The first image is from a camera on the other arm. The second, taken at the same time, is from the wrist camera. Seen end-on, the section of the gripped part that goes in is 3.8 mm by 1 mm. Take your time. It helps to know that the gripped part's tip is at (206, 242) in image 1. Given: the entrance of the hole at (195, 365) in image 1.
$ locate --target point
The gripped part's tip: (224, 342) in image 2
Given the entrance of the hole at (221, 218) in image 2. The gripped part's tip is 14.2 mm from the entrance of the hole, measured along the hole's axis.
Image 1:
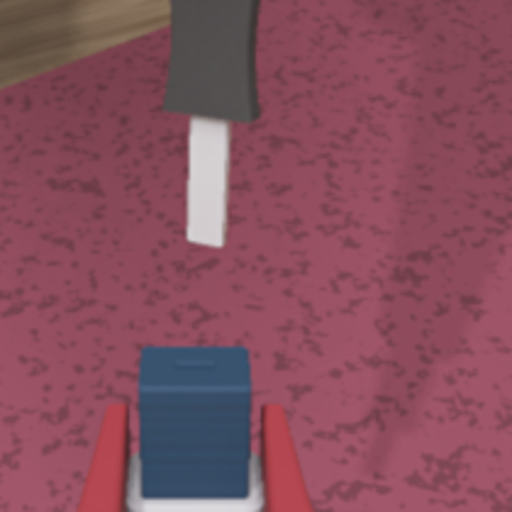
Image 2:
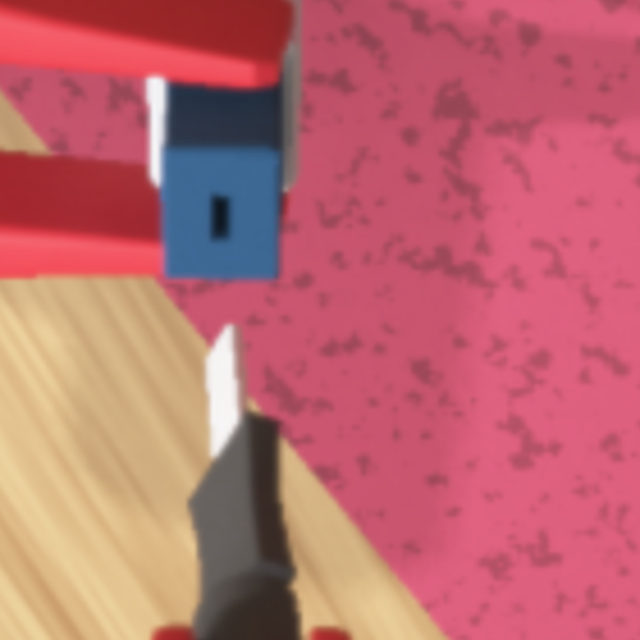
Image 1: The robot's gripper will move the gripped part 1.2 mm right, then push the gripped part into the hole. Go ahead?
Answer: Not yet. That move goes the wrong way. Tilt the gripped part's back end 4° closer to the camera, pivoting on its tip. Turn it 26° counterclockwise, as seen from its back end. Move the gripped part 1.2 mm left. Then push it straight in.
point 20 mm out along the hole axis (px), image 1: (195, 191)
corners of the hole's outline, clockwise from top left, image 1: (176, 362), (213, 362), (213, 368), (176, 368)
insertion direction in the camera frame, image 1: [0.00, 0.88, 0.48]
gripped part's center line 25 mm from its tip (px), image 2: (243, 583)
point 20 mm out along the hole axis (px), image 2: (216, 378)
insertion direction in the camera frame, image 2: [-0.01, -0.67, 0.74]
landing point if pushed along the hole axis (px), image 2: (227, 232)
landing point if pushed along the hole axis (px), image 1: (206, 363)
